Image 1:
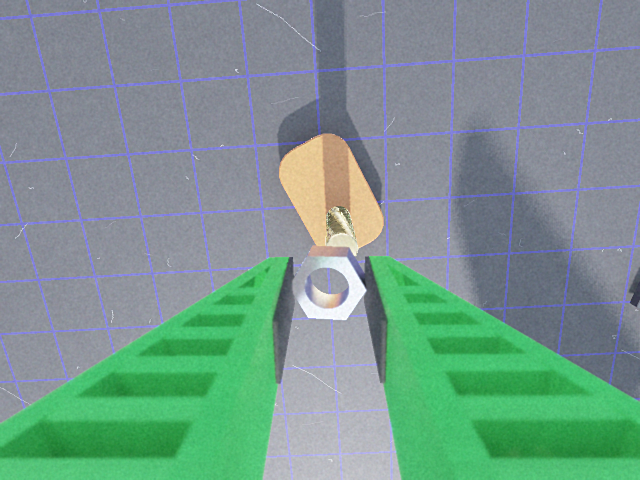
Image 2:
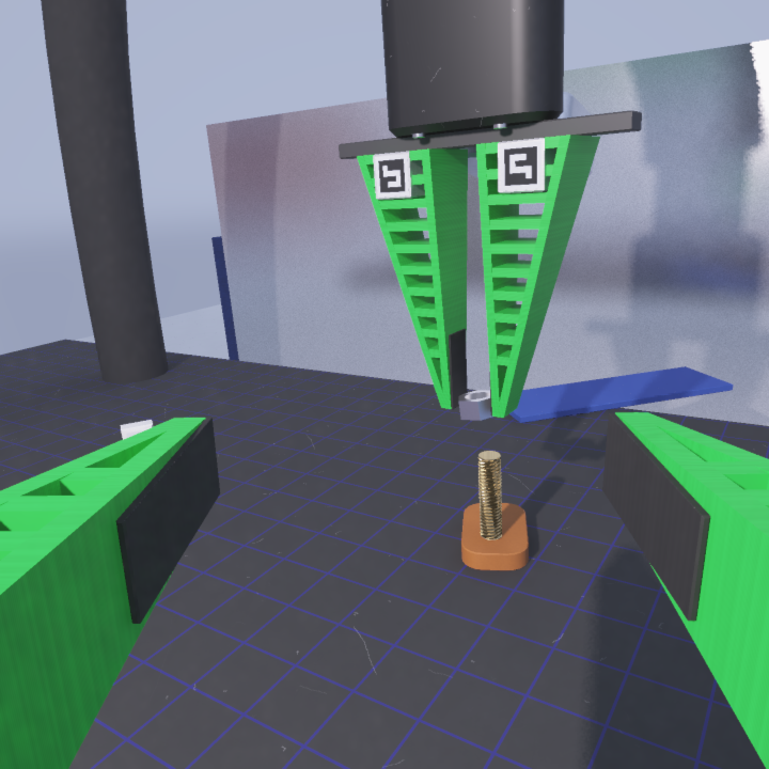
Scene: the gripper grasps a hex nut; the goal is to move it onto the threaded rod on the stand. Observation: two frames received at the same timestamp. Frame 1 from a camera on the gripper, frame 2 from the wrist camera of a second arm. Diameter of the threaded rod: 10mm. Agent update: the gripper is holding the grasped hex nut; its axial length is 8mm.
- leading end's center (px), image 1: (330, 275)
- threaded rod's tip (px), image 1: (341, 249)
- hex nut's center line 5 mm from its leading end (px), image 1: (328, 282)
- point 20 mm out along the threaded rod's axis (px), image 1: (344, 273)
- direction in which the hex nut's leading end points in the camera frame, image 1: [0.14, -0.29, 0.95]
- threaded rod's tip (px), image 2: (489, 454)
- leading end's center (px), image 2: (480, 414)
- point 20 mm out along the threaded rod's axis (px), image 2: (488, 411)
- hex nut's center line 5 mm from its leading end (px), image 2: (478, 403)
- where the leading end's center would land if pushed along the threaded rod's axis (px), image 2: (481, 454)
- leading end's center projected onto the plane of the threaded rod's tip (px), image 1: (330, 252)
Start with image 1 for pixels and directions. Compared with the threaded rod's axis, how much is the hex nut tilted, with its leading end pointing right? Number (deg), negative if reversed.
7
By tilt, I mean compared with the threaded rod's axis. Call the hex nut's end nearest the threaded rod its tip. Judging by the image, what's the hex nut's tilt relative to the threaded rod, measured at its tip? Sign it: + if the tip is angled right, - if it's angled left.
7°
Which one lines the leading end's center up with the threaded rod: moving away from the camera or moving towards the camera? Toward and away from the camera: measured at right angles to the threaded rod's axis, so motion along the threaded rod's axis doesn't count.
towards
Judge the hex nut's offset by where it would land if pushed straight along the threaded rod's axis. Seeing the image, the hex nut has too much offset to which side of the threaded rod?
The left
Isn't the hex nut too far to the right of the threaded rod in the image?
No
